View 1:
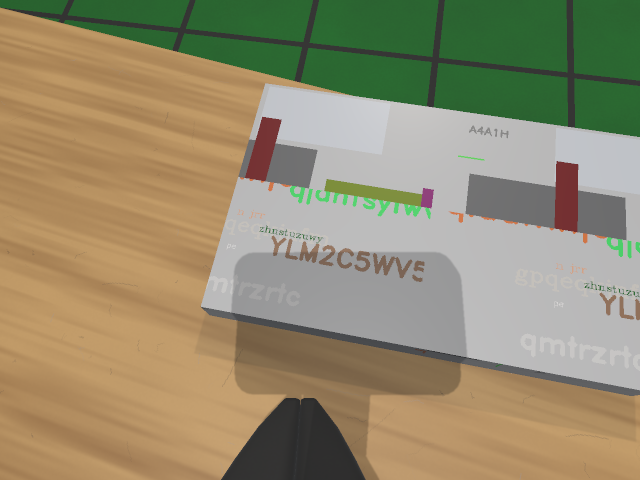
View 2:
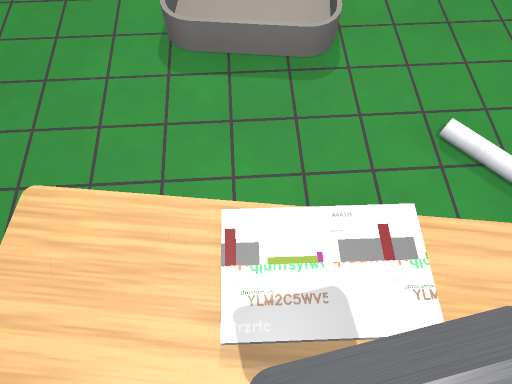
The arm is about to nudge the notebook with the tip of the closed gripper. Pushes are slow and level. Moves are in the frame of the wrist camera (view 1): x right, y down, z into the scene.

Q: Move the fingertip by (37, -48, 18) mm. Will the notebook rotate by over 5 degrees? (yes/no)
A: no
